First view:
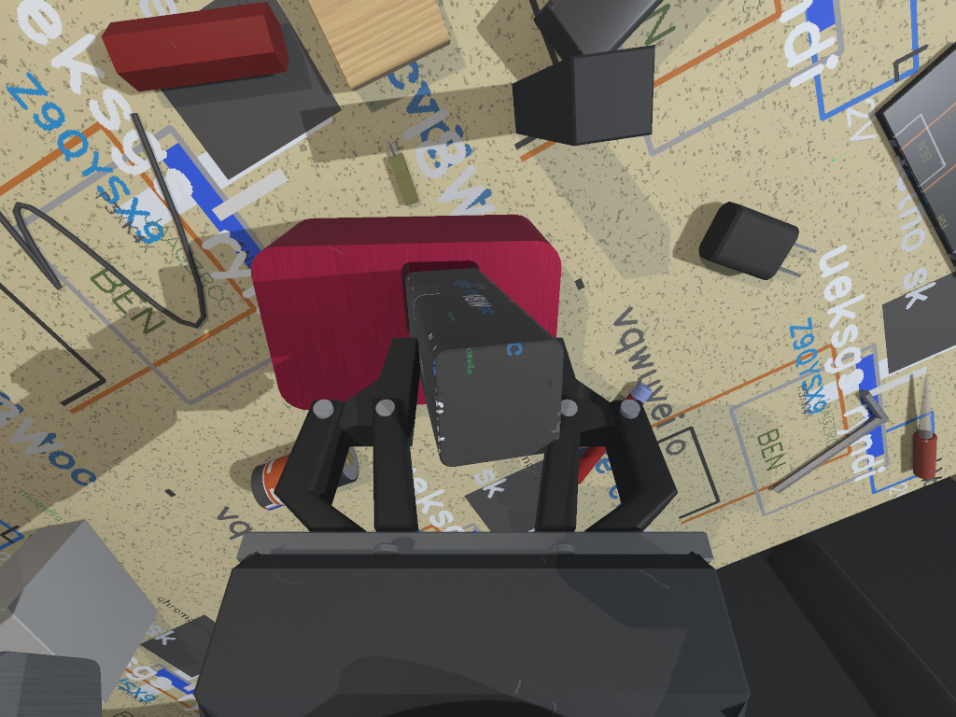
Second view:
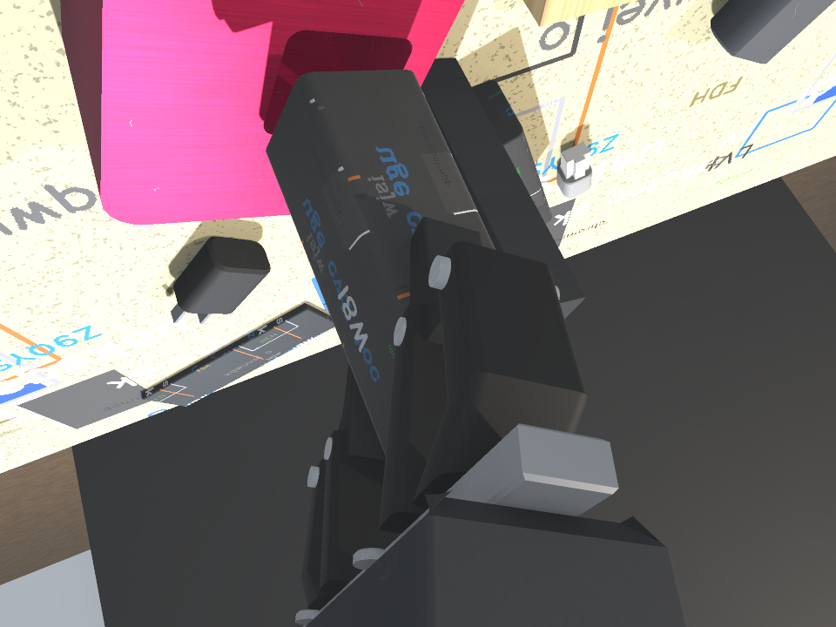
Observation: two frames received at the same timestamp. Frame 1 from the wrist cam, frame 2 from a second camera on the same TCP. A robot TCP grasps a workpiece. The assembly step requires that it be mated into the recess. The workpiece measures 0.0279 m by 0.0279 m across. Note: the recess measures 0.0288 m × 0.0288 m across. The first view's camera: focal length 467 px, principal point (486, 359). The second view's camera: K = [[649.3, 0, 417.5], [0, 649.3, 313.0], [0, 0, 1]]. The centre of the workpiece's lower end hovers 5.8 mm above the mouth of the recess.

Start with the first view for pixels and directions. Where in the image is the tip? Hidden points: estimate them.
(445, 307)
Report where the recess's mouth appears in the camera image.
(441, 298)
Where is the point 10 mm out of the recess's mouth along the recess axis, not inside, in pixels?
(442, 308)
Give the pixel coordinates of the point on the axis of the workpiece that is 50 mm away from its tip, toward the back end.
(473, 355)
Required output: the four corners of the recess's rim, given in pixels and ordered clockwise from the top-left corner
(400, 262), (479, 260), (480, 331), (406, 334)
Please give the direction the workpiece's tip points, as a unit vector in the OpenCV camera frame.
[-0.23, -0.36, 0.90]
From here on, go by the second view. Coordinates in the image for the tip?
(338, 112)
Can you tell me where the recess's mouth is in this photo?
(336, 88)
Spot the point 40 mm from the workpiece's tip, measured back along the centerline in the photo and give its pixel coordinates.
(407, 276)
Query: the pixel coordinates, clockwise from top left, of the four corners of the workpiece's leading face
(299, 72), (416, 69), (367, 143), (264, 154)
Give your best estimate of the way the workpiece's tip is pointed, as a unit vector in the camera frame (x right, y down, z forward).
[-0.38, -0.90, 0.20]
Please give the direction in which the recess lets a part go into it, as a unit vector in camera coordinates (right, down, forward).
[-0.37, -0.86, 0.36]
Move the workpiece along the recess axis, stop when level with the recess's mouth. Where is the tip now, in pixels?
(329, 93)
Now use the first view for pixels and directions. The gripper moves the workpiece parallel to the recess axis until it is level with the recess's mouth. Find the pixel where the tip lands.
(445, 301)
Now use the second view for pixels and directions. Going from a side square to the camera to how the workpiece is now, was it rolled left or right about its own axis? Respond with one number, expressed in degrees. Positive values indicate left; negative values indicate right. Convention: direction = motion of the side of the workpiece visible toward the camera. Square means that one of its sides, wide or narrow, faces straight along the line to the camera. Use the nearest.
-33.8
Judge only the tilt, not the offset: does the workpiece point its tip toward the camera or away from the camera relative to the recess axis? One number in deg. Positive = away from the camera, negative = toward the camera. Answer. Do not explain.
-9.6
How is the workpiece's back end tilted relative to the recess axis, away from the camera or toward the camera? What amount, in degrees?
Away, 9.6°
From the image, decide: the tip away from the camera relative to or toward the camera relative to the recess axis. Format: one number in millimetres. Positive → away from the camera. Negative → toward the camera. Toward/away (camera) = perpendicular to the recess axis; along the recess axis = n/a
0
